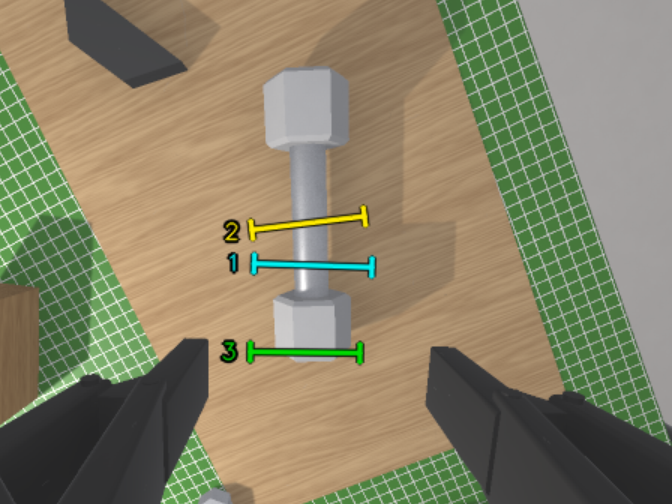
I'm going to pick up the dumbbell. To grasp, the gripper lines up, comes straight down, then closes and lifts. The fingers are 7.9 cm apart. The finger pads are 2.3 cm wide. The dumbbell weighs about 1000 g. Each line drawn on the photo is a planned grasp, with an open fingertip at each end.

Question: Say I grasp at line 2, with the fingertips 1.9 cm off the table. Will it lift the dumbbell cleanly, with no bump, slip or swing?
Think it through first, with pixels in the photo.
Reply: Open fingertips: [251, 229] and [364, 216]
Way in: clear.
The fingers overlap it by 1.7 cm from their tips.
Width at the pads: 2.5 cm
Once gripped, the pads press on it head-on.
Weight: about 1000 g
Center of mass: [309, 222], 0.0 cm horizontally from the middle of where it's gripped
The pads can hold that.
Answer: Yes
